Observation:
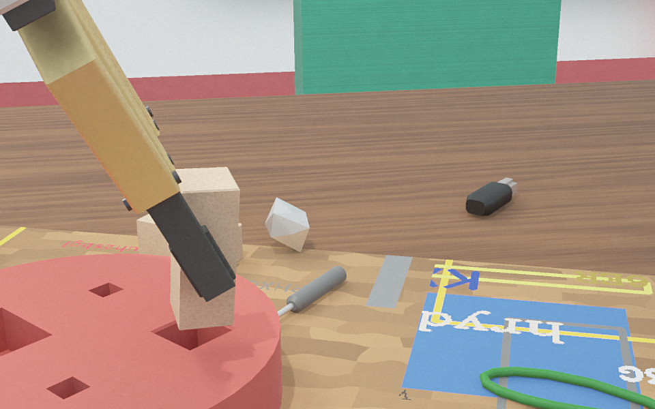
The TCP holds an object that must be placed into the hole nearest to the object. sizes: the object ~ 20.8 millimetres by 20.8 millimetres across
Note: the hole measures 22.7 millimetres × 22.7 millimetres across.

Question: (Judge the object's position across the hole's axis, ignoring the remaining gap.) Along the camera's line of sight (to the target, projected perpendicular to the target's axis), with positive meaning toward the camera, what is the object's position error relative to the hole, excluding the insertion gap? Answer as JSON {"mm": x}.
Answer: {"mm": 12.7}
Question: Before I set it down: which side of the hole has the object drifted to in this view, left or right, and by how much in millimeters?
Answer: Right, 3.6 millimeters
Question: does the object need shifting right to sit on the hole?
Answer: no
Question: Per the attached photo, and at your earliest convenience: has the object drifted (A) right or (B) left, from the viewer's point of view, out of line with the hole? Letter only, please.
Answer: A
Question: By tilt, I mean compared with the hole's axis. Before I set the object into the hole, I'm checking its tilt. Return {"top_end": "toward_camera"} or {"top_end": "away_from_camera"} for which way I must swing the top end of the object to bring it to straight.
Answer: {"top_end": "away_from_camera"}
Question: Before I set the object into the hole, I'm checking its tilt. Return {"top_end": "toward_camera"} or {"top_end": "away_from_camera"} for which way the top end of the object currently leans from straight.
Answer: {"top_end": "toward_camera"}
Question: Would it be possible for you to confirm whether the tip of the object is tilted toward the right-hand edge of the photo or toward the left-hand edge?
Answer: It is tilted toward the left-hand edge.
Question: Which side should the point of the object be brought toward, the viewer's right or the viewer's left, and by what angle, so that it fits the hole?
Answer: The viewer's right, 4°
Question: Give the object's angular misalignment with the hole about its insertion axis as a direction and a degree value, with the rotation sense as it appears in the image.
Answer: clockwise 31 deg
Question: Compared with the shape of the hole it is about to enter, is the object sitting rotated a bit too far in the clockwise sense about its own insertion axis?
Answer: Yes
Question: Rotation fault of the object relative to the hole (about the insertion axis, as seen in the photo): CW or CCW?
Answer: CW
